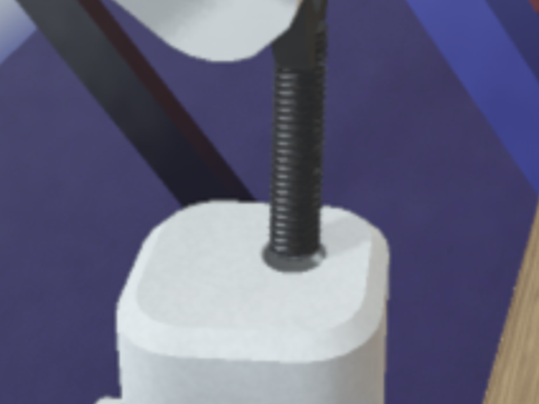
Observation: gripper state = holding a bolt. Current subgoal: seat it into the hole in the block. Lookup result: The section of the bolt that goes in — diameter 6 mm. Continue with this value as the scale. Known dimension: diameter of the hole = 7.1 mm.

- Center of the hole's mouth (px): (294, 252)
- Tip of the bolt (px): (294, 248)
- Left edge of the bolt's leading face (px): (268, 249)
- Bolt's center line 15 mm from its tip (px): (298, 124)
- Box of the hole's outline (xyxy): [262, 233, 326, 272]
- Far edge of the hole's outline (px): (294, 233)
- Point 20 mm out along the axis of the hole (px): (294, 97)
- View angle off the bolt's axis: 63 deg
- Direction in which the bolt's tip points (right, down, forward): [-0.06, 0.97, 0.23]
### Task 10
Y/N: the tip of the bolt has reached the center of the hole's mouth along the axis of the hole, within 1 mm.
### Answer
Yes
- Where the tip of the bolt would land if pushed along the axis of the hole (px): (294, 253)
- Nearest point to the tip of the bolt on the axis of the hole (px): (294, 248)
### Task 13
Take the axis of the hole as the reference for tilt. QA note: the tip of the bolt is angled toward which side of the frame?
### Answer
Left
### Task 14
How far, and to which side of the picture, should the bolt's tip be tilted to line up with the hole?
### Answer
2° to the right
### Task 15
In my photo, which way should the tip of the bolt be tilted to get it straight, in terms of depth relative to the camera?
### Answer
Away from the camera
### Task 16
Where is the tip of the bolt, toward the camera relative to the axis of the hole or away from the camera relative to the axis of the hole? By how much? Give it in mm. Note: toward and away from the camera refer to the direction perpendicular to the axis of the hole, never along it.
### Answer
0.1 mm toward
